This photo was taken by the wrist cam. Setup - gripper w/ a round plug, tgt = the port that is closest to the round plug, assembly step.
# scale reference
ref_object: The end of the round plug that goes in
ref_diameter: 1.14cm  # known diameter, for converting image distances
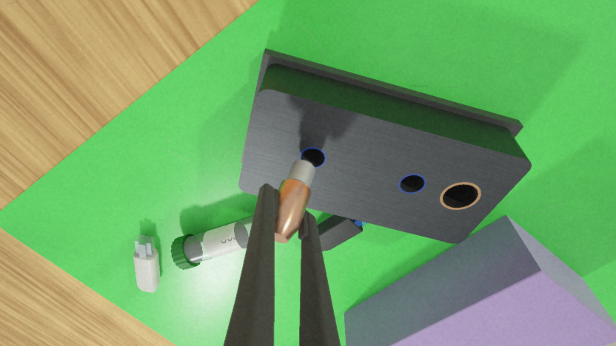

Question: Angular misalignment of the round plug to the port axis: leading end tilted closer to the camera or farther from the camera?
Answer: Closer
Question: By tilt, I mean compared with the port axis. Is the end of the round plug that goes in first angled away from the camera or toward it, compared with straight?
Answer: toward
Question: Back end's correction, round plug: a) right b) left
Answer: a
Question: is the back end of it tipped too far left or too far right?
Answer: left
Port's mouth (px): (312, 158)
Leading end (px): (305, 164)
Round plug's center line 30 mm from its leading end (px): (284, 218)
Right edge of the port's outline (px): (324, 159)
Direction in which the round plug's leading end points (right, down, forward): [0.33, -0.80, 0.50]
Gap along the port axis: 6 mm
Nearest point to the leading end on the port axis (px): (312, 165)
